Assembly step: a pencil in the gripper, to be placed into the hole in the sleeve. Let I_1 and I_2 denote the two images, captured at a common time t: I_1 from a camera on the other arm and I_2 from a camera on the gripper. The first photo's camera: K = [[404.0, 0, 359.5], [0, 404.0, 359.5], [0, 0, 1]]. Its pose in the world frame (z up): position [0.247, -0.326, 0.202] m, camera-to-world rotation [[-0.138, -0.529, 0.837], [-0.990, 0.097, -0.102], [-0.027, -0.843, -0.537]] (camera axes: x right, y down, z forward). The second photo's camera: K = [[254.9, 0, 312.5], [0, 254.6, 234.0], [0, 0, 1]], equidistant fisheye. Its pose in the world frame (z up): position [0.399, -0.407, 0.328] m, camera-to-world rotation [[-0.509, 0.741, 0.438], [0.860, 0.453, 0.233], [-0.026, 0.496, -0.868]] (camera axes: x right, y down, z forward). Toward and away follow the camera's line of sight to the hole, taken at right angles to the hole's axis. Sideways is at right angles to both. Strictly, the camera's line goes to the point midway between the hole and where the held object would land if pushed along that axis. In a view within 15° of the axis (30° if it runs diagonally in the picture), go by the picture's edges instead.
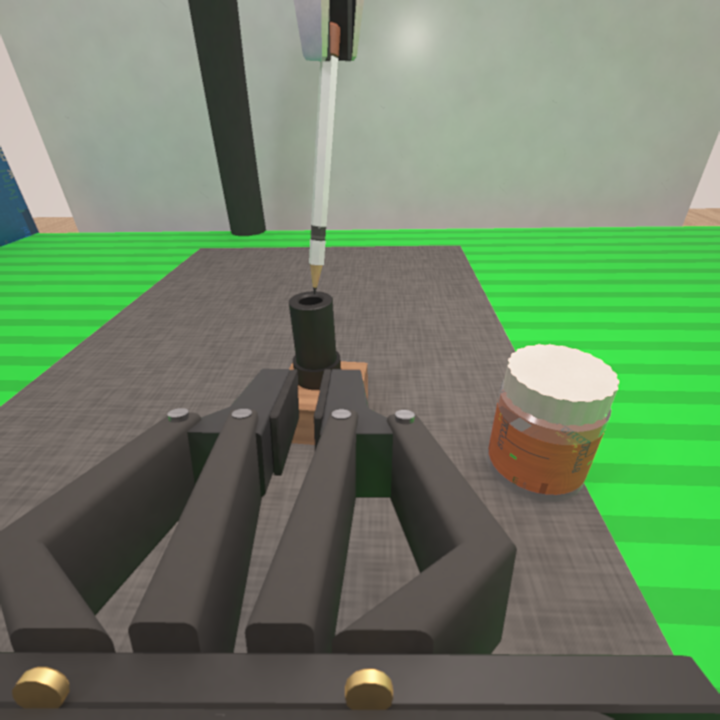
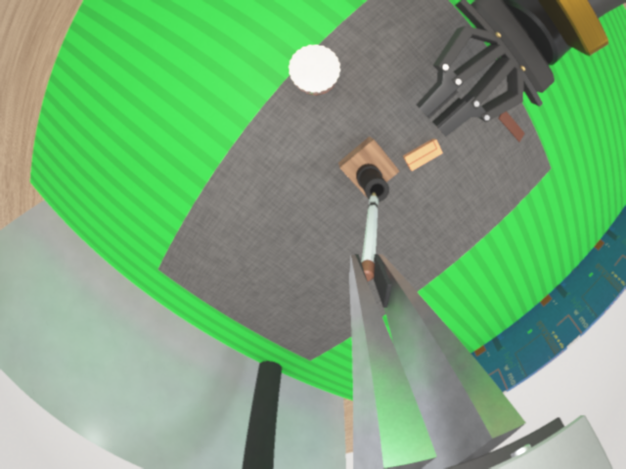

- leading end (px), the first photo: [314, 294]
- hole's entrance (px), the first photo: [310, 299]
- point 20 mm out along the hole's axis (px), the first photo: [306, 260]
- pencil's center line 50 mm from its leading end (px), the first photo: [321, 187]
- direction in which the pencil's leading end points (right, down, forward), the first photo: [-0.10, 0.92, 0.38]
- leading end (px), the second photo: [374, 192]
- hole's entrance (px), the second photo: [377, 190]
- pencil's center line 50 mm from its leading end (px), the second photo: [372, 219]
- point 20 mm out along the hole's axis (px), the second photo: [382, 199]
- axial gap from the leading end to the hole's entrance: 1.5 mm
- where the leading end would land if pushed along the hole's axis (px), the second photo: [373, 191]
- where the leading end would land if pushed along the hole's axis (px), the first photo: [314, 297]
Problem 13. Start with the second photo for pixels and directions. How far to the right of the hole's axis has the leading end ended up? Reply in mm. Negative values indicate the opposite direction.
-3.4
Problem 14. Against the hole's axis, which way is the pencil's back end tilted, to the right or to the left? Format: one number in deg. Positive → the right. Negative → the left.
-12
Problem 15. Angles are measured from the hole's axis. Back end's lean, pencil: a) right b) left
b
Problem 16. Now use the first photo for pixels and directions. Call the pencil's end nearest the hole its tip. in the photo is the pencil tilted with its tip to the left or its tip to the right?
left
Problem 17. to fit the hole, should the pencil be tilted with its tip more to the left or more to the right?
right
